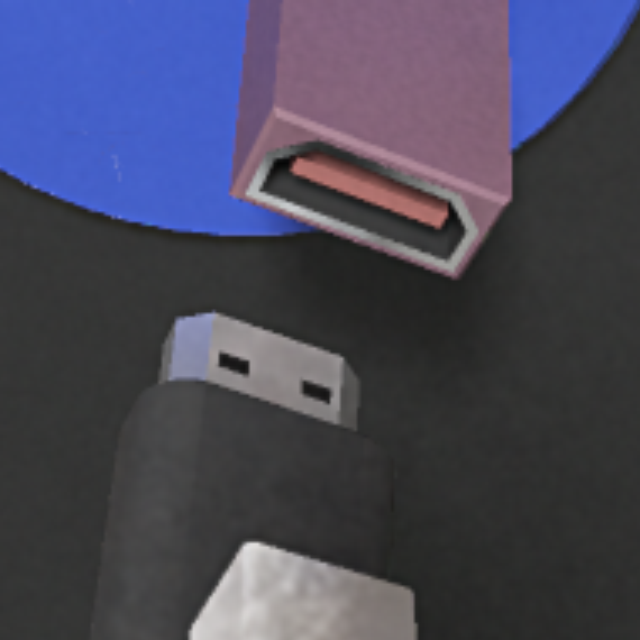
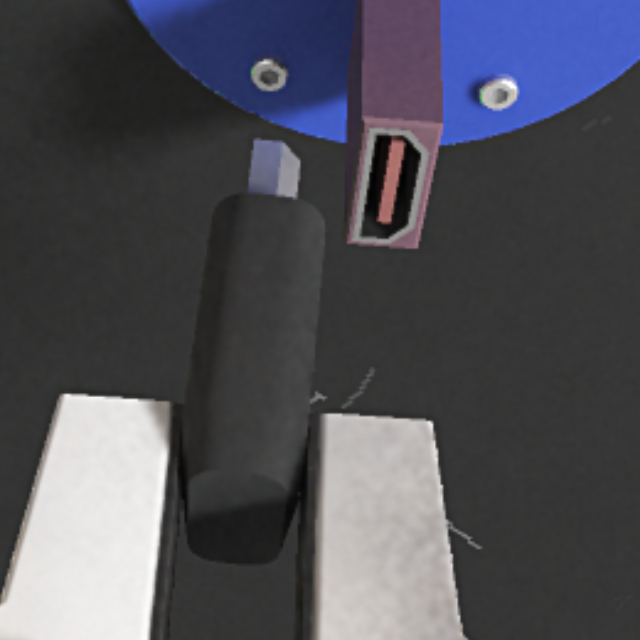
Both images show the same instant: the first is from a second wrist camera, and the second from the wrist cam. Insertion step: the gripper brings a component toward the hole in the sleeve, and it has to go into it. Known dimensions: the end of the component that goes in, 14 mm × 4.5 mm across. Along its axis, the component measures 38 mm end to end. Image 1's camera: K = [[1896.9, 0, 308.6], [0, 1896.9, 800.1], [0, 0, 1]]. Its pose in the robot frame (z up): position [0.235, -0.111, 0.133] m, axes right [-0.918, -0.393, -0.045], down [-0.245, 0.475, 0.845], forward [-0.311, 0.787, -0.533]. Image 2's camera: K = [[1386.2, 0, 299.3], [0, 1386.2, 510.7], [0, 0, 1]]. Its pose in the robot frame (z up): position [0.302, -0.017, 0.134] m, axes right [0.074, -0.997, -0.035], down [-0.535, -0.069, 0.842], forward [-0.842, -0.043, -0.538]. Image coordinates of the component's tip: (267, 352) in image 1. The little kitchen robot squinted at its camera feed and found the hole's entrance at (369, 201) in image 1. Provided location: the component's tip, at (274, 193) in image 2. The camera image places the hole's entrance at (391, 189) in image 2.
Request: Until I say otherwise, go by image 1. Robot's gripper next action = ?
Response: Swing the component's back end 2° toward the camera, pivoting on its leading end. Move the component 6 mm right and 10 mm toward the camera. Then guide it straight in.
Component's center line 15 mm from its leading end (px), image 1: (251, 518)
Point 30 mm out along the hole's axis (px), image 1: (355, 542)
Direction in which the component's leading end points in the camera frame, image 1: [0.06, -0.86, 0.50]
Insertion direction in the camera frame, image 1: [0.05, -0.84, 0.53]
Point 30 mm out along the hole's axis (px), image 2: (391, 427)
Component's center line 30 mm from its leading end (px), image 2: (244, 442)
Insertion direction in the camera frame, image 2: [0.04, -0.84, 0.54]
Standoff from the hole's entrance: 4 mm
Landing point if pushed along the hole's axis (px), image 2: (276, 162)
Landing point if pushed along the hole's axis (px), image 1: (271, 308)
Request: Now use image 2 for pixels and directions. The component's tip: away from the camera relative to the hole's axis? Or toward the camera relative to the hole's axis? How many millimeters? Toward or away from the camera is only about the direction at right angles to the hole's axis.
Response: Toward, 3 mm
